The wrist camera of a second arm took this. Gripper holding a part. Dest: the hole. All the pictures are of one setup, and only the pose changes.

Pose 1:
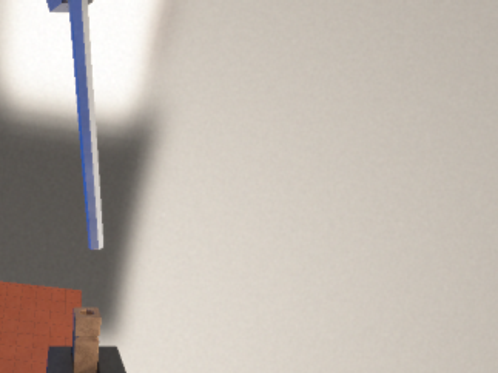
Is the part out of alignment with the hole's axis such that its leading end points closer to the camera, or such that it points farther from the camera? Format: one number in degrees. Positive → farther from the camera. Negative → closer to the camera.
2

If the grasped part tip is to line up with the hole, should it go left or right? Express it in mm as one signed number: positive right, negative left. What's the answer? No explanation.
-1.2
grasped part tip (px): [96, 248]
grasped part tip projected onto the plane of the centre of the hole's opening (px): [91, 314]

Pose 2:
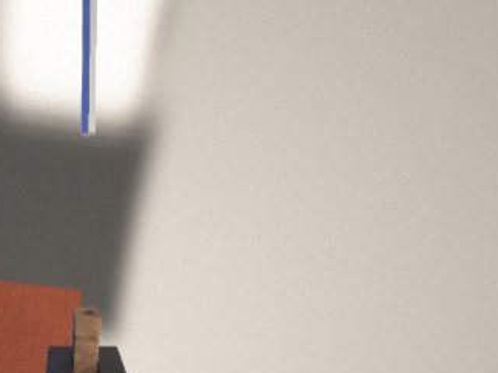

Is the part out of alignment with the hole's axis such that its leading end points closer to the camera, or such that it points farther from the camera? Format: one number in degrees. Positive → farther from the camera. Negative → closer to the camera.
-12

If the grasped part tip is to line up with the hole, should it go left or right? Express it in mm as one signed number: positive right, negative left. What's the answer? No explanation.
2.1
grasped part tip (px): [87, 134]
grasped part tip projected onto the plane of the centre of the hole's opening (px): [79, 301]

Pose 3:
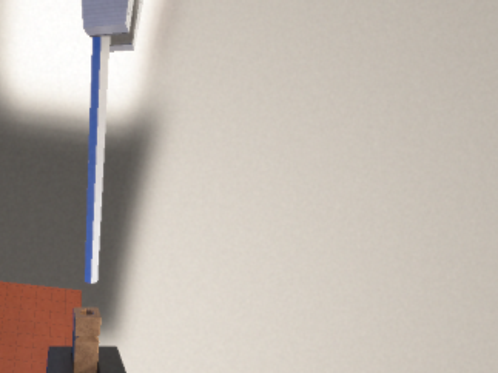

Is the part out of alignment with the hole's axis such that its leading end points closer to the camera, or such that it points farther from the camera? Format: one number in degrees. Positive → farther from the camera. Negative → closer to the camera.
7

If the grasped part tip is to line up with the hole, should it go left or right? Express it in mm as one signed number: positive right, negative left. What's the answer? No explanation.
-0.5
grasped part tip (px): [91, 281]
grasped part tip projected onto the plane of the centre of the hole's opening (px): [88, 316]

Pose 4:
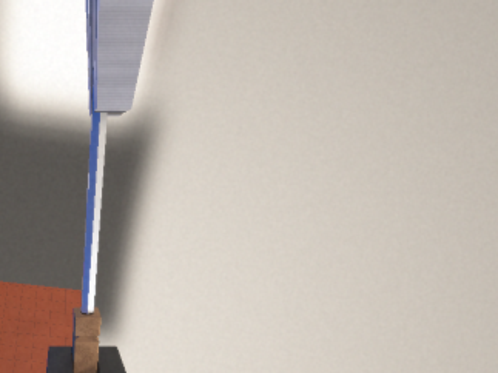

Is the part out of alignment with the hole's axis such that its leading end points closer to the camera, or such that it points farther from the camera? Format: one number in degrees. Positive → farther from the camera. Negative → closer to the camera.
0

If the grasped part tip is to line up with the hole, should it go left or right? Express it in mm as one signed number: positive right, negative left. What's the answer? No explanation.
0.0
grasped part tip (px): [87, 311]
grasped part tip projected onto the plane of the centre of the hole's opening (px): [87, 312]

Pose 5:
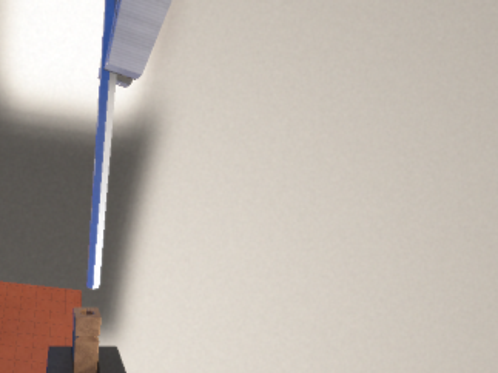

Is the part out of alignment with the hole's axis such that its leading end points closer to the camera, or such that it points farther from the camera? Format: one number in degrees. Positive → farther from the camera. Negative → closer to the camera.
4

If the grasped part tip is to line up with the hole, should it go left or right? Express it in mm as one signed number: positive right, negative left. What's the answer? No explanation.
-1.0
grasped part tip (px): [92, 287]
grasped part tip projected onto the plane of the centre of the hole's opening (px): [91, 307]

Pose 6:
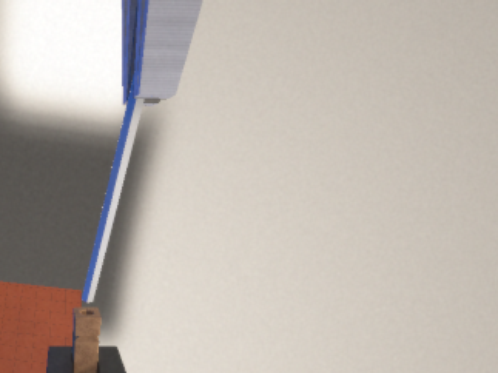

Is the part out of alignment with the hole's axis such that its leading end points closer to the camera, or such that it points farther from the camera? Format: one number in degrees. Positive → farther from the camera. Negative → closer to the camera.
4

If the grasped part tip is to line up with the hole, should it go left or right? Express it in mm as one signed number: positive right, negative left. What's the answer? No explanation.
0.2
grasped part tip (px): [87, 300]
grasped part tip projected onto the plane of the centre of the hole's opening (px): [86, 310]

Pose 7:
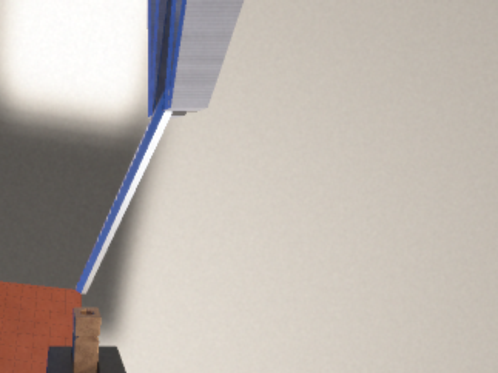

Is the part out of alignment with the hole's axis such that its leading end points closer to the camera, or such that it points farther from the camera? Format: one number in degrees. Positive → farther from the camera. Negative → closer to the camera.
10

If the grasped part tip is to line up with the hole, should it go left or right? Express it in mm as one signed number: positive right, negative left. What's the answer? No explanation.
1.9
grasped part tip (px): [80, 291]
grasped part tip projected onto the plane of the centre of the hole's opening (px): [80, 303]
